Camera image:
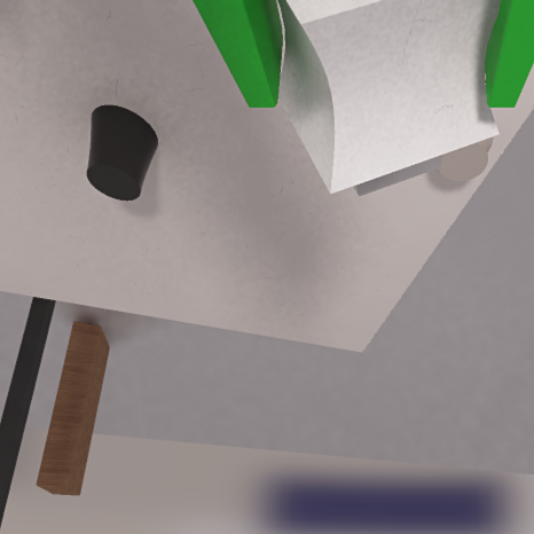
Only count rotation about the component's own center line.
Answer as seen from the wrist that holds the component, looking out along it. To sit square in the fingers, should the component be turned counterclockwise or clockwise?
Clockwise
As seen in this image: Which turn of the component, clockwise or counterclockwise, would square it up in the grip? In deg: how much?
Clockwise, 25 deg
